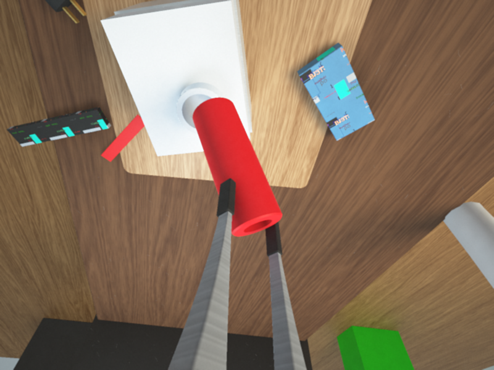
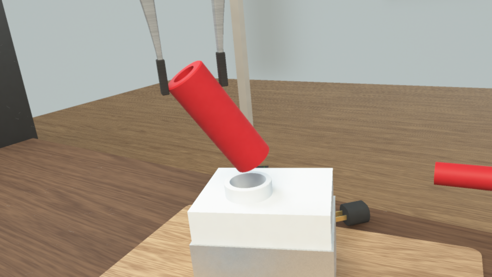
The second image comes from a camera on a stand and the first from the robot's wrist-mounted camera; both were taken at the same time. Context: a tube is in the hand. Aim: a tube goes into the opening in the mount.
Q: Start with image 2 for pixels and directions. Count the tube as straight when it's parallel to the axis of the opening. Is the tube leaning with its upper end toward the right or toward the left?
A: Its upper end is leaning toward the left.
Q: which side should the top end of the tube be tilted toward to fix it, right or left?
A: right
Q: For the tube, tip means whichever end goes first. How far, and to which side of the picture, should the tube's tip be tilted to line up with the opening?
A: 30° to the left
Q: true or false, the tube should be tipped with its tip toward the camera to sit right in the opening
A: true
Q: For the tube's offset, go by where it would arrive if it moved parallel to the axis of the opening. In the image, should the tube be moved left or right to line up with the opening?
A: Left
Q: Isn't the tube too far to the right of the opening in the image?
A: Yes
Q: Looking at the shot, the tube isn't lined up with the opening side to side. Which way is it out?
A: Right
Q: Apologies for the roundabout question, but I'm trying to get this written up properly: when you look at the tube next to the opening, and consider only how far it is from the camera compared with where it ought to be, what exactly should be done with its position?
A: Move it farther from the camera
